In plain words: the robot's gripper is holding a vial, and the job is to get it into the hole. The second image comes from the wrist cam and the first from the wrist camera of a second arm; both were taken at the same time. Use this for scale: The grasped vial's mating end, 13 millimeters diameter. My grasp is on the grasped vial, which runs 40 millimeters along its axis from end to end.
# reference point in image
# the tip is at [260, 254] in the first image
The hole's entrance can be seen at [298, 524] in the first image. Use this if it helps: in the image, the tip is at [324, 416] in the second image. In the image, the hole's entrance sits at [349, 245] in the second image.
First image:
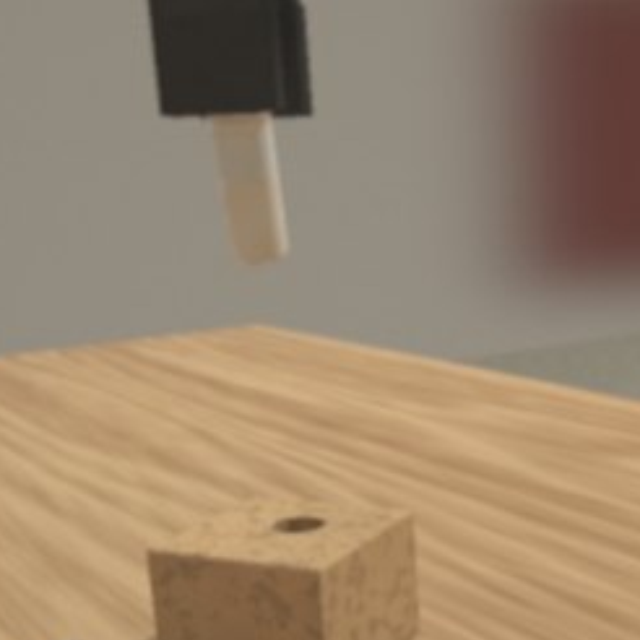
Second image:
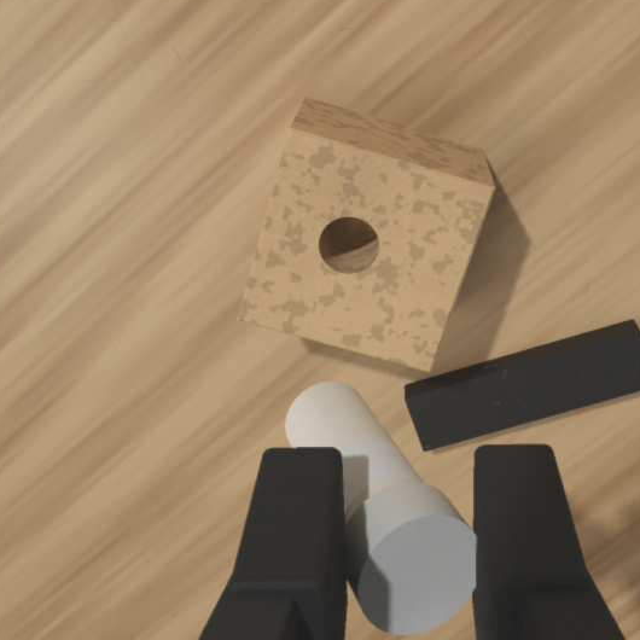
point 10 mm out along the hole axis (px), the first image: [294, 486]
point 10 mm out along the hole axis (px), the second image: [346, 262]
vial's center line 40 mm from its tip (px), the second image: [420, 573]
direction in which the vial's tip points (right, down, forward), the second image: [-0.36, -0.23, 0.90]
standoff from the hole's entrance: 66 mm
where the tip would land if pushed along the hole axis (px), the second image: [347, 260]
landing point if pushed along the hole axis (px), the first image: [284, 524]
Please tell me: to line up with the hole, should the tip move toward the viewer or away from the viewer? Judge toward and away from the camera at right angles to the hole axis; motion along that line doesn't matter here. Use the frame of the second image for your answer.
toward
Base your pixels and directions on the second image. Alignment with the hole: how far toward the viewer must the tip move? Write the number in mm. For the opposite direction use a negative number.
+4
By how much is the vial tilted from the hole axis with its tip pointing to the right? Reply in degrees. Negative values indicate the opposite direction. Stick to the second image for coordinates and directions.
-20
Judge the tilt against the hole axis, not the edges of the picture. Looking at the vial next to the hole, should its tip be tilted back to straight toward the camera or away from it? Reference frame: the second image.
Its tip should be tilted back toward the camera.
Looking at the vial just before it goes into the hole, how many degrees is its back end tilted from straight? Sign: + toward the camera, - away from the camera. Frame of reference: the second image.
+6°
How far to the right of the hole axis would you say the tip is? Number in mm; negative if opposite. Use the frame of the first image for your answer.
-3
